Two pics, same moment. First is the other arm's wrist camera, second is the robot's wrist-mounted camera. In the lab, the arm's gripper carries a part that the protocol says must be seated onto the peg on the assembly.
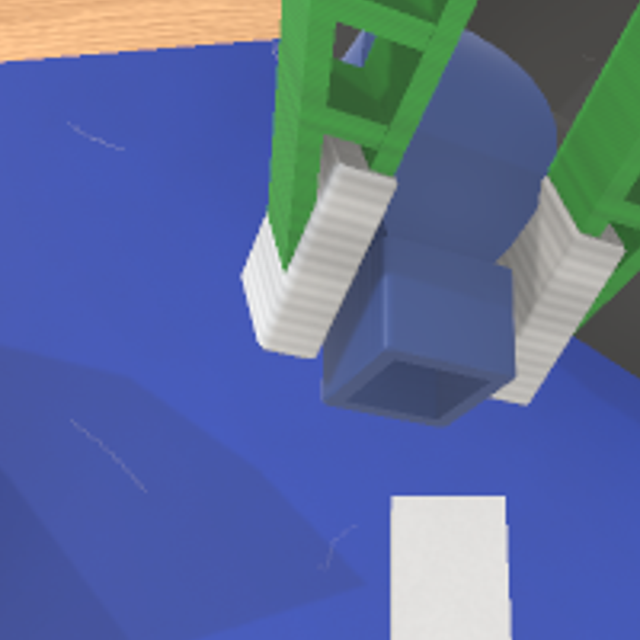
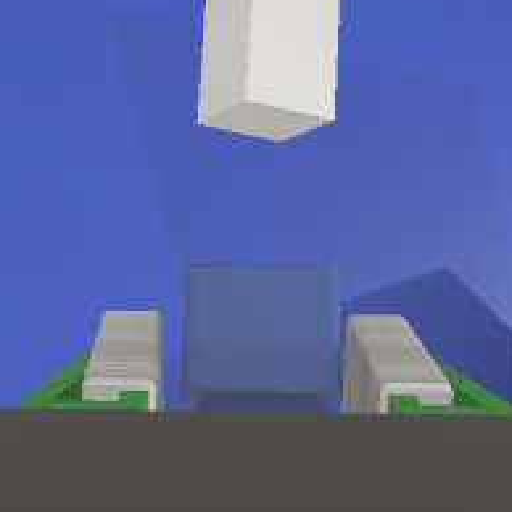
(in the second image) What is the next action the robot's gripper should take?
Tilt the part's tail end 3.2° to the left and 5.2° away from the viewer, pivoting on its leading end. Turn it 26.7° clockwise, as seen from its tail end. Move the part 4.9 mm toward the viewer. Then guide it straight on.
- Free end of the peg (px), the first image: [445, 519]
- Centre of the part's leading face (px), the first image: [417, 391]
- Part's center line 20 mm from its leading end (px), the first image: [415, 233]
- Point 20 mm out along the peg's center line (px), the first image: [441, 354]
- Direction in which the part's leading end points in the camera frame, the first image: [0.00, 0.97, -0.26]
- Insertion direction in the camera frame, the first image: [0.00, 0.93, -0.36]
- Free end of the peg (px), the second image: [264, 122]
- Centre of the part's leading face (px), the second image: [256, 282]
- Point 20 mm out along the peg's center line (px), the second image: [254, 296]
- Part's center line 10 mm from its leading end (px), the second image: [256, 369]
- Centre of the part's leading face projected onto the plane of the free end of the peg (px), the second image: [265, 134]
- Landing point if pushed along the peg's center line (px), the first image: [419, 535]
